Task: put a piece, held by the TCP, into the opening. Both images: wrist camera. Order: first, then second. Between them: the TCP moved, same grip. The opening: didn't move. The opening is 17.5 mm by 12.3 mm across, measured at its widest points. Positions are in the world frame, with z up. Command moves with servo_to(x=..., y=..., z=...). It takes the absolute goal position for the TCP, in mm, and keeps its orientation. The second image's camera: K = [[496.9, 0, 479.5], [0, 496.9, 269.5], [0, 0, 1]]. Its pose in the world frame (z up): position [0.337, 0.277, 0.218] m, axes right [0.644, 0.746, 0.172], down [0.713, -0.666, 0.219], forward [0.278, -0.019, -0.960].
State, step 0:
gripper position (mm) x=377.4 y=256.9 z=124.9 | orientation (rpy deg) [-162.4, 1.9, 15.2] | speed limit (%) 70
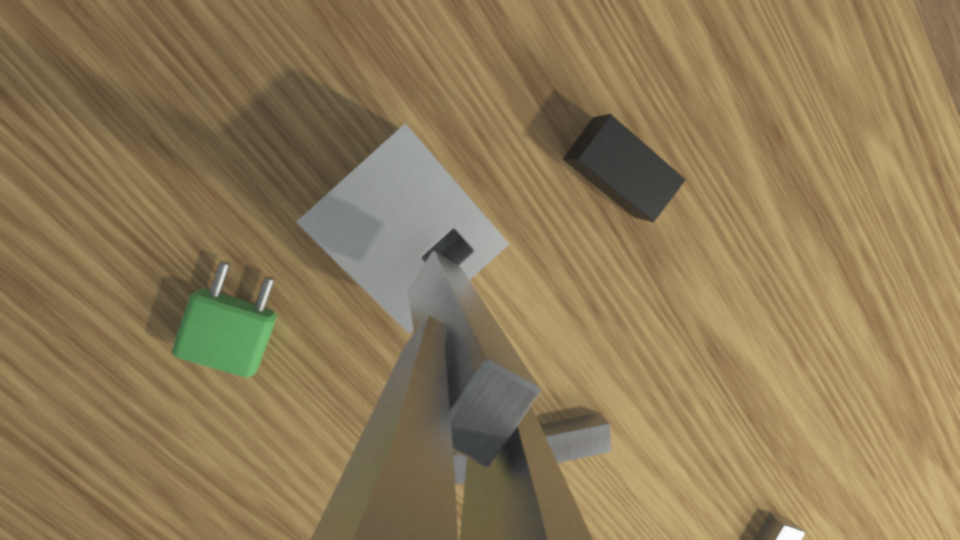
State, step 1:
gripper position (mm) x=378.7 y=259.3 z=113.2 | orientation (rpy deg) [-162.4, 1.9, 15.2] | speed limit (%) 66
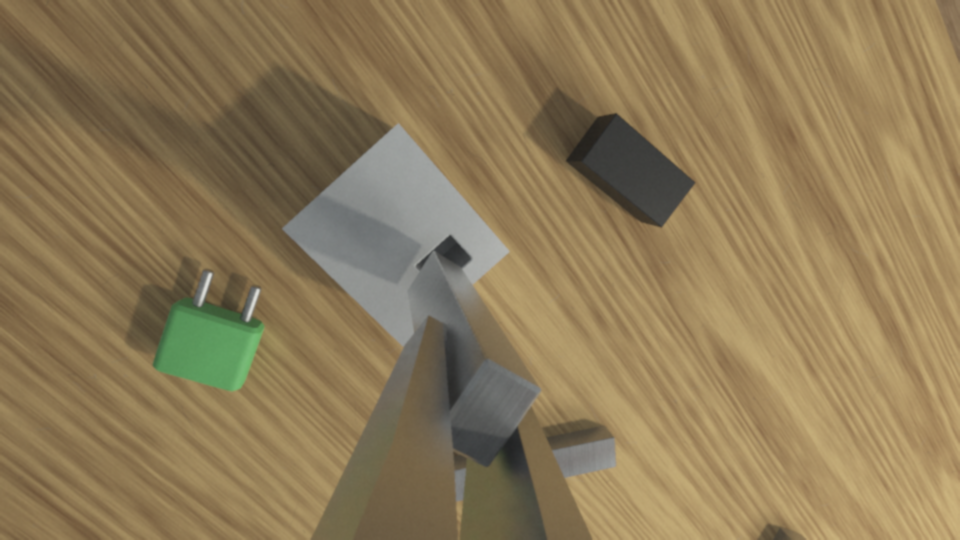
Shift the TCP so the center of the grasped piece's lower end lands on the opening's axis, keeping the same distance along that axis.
servo_to(x=378.9, y=265.0, z=113.2)
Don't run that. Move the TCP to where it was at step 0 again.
servo_to(x=377.4, y=256.9, z=124.9)
